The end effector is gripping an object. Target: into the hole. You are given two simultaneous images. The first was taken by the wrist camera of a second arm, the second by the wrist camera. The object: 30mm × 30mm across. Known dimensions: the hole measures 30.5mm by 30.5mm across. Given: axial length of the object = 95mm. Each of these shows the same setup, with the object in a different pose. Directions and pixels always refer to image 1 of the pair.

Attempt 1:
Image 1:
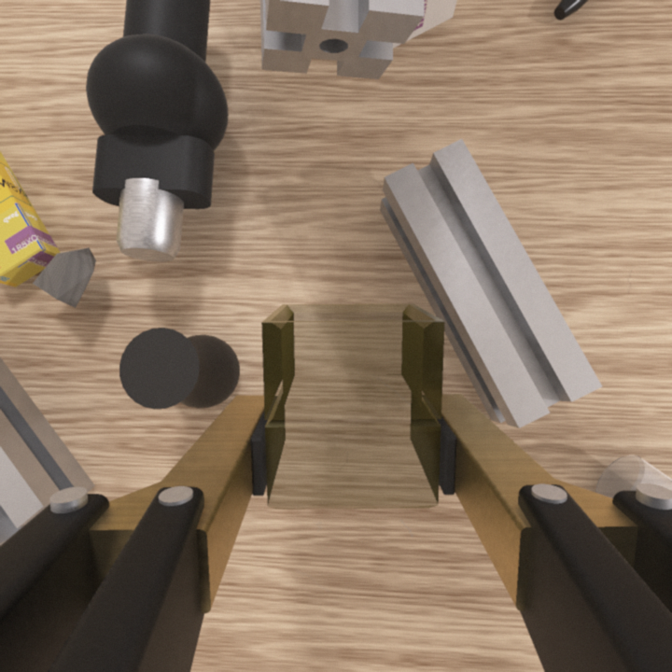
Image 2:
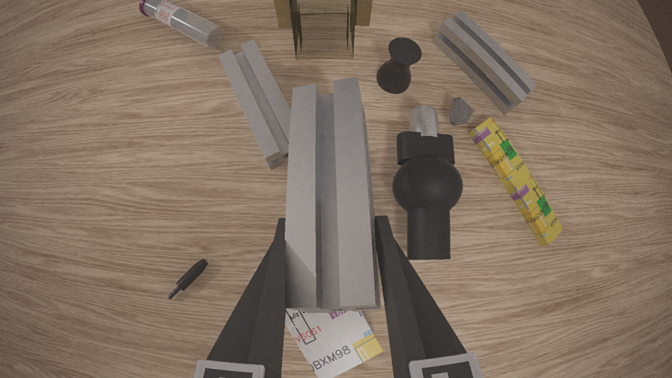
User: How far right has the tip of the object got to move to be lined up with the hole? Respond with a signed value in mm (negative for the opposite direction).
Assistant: 4
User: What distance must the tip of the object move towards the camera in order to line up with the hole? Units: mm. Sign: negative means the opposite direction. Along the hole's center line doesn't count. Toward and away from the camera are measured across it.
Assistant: -2
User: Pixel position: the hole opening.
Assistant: (350, 311)
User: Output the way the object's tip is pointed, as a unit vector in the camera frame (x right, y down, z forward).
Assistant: [0.01, 0.99, 0.14]

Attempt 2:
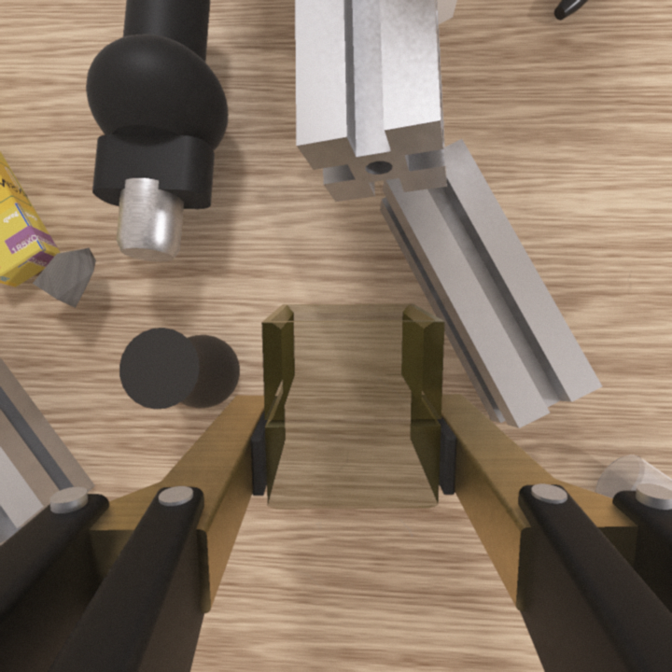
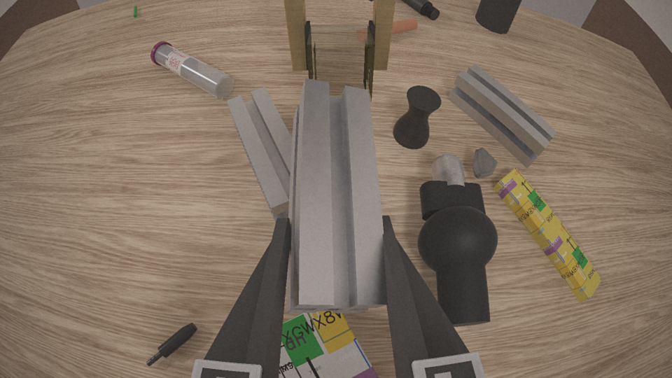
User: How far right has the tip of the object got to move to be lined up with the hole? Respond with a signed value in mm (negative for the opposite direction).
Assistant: -7
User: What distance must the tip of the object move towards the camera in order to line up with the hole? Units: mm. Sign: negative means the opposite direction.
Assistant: 1
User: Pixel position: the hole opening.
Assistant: (350, 311)
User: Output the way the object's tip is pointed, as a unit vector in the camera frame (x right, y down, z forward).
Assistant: [0.02, 0.99, -0.13]

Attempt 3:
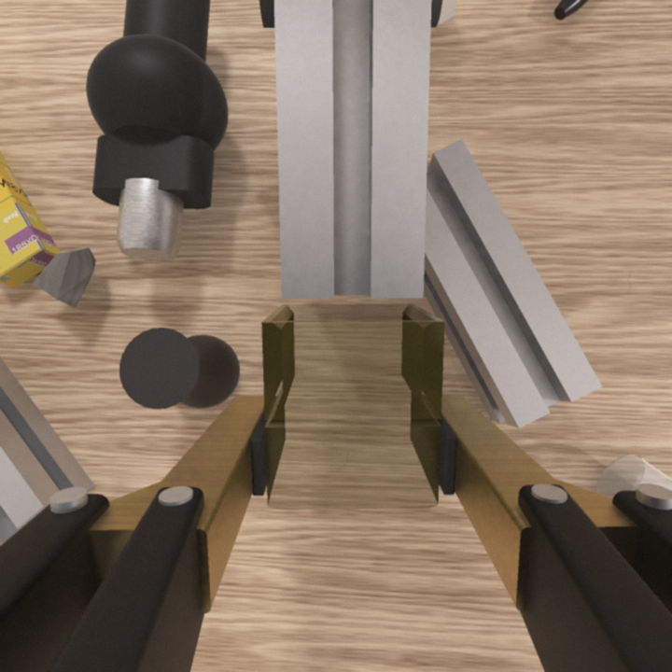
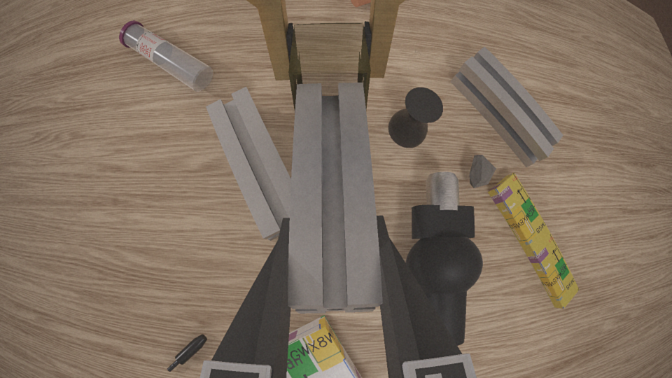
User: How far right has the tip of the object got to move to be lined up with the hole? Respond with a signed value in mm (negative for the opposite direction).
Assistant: 0
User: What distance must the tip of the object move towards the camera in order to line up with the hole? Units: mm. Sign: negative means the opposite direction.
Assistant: 0
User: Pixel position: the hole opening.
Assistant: (350, 311)
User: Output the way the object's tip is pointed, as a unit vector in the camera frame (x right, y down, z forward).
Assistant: [0.00, 0.99, 0.17]

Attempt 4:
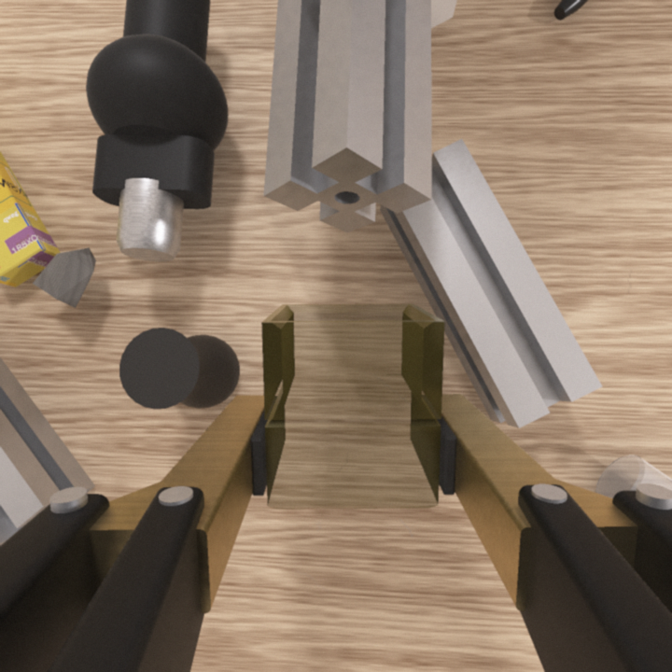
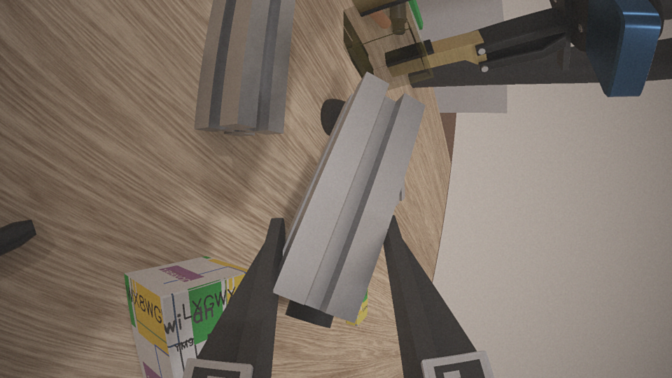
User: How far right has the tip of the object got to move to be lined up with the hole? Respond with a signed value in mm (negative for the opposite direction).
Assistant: 1
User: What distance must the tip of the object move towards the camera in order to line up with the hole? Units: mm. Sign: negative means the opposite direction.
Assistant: 7
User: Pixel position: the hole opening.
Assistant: (350, 311)
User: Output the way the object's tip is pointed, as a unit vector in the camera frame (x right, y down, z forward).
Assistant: [-0.04, 0.98, -0.19]

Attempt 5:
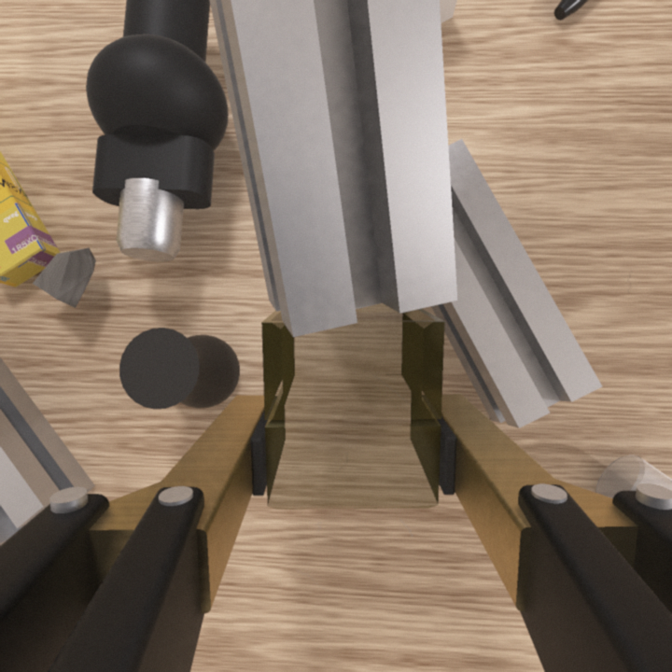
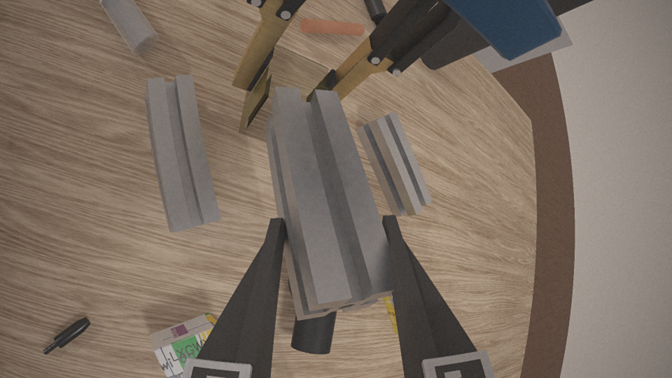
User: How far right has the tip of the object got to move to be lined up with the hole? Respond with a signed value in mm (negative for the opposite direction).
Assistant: 0
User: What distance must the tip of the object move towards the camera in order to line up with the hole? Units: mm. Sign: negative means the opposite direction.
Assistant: -20
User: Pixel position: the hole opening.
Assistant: (350, 311)
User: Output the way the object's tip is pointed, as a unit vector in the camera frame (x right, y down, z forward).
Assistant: [0.14, 0.94, 0.32]

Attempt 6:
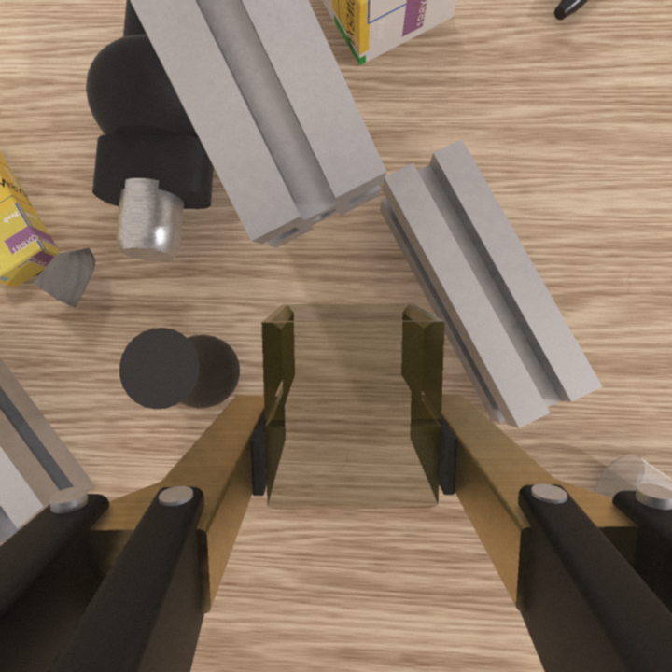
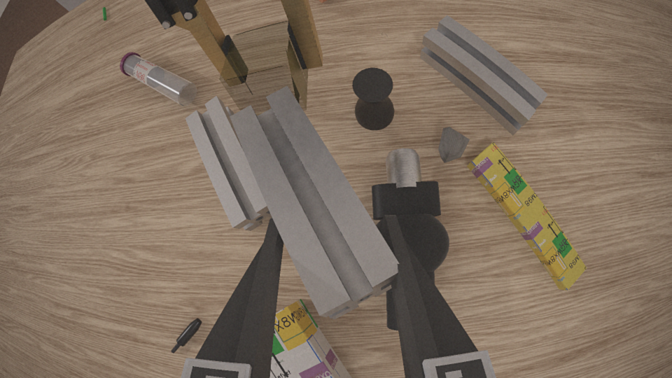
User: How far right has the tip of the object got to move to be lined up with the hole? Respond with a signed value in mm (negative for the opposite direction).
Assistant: 6
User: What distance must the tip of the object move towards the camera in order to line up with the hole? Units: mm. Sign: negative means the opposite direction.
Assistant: -3
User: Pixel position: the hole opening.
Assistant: (350, 311)
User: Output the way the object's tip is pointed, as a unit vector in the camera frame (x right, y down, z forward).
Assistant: [0.44, 0.89, 0.11]
